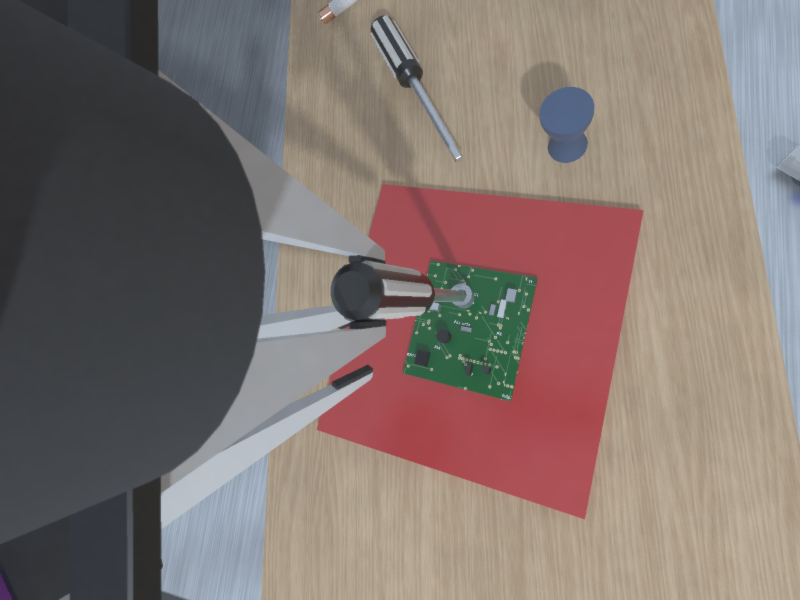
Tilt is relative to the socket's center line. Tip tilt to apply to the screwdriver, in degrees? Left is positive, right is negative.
+3°

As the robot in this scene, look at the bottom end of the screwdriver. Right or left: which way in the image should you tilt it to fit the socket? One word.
left

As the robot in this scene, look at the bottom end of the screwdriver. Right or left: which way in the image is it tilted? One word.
right

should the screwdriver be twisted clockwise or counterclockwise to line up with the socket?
clockwise

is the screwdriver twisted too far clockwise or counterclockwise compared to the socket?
counterclockwise

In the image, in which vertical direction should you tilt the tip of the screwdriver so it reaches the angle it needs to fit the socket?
Down

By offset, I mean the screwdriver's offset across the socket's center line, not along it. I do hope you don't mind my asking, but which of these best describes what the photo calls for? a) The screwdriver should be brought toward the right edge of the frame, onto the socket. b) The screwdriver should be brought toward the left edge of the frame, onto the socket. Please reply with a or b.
b

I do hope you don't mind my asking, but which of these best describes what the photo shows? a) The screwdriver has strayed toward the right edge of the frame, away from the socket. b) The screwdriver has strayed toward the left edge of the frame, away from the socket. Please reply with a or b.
a

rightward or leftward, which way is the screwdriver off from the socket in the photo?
rightward

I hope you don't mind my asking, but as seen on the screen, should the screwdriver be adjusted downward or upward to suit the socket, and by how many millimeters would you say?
Upward, 3.6 mm

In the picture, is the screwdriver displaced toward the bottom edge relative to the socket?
Yes
